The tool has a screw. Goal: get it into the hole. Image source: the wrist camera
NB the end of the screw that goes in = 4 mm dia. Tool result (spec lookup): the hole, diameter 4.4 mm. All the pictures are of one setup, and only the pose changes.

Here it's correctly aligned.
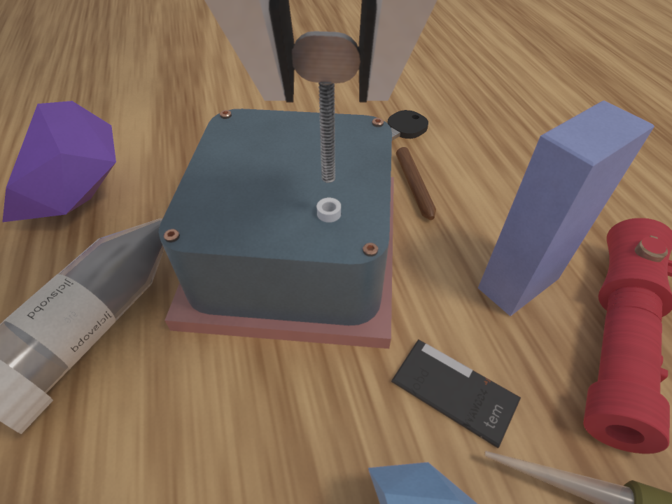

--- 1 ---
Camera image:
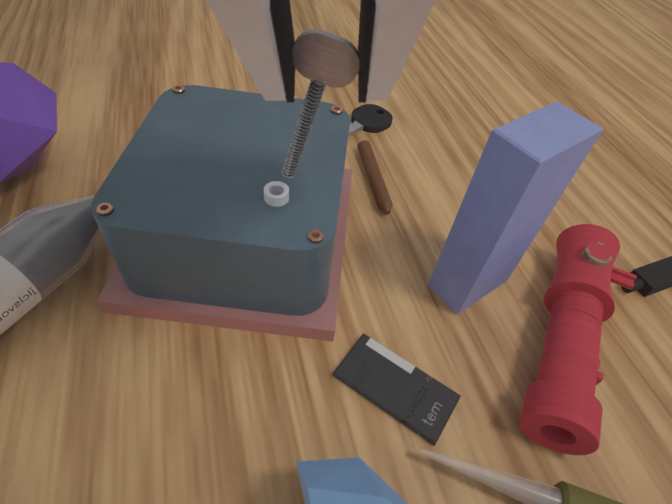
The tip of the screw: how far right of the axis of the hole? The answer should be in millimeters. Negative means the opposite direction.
3

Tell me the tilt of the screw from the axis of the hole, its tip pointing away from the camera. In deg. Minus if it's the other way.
1
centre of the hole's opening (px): [276, 189]

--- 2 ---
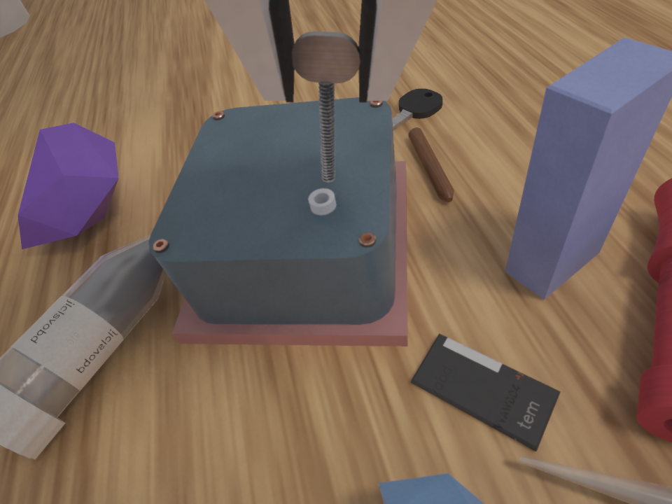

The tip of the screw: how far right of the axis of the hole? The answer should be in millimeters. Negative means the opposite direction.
3

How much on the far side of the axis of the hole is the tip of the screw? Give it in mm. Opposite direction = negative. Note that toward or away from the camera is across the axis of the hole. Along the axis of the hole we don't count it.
6
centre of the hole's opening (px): [321, 197]
